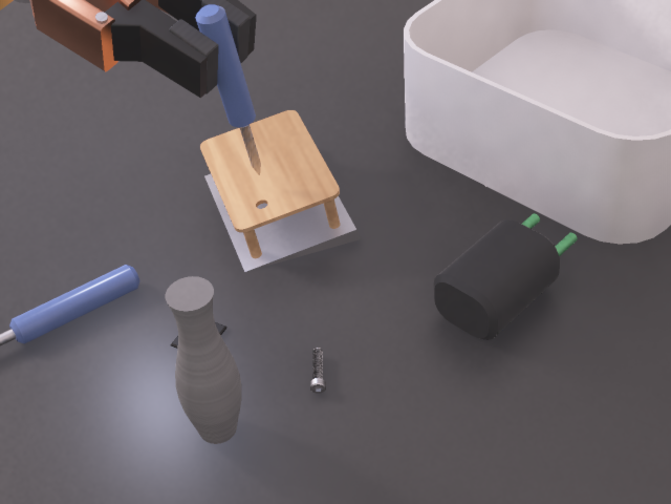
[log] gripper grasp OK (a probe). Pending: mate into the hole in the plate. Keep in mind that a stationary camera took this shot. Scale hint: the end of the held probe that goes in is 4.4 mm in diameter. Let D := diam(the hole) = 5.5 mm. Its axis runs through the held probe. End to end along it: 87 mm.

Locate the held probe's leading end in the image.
(259, 174)
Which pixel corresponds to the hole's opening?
(261, 204)
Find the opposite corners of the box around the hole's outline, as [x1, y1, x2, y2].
[255, 199, 268, 208]
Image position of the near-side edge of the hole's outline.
(263, 208)
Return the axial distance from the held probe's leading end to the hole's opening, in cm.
0.69
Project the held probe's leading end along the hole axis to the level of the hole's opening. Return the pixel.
(262, 186)
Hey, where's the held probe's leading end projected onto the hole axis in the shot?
(258, 192)
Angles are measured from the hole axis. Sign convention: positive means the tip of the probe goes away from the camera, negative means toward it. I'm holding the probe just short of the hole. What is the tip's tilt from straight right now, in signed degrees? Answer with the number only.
2
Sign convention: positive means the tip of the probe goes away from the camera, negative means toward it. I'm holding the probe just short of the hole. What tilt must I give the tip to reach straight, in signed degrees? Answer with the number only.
-2
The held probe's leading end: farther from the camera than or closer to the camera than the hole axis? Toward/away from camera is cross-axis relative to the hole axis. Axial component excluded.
farther
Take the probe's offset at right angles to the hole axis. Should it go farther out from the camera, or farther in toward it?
Farther in toward the camera, 11.0 mm.
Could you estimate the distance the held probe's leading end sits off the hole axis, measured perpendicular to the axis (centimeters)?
1.14
